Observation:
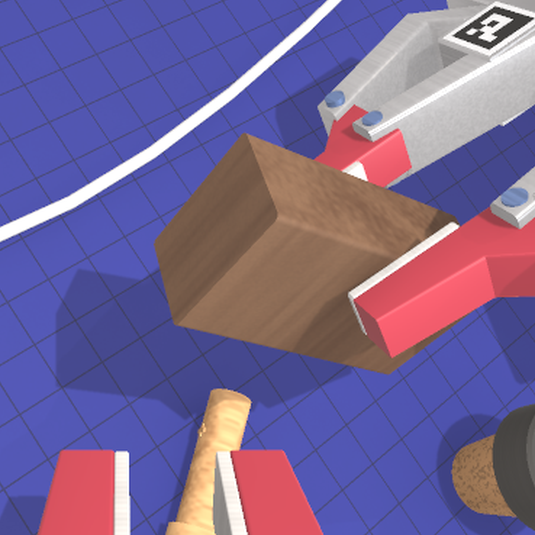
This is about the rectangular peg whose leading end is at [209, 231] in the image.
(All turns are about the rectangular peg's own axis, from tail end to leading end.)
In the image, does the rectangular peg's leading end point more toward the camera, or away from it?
Toward
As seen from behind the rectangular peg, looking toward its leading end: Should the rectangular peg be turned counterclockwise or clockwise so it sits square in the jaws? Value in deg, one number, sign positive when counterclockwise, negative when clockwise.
-21
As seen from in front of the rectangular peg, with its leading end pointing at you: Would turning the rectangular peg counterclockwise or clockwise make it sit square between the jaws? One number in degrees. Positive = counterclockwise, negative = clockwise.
21
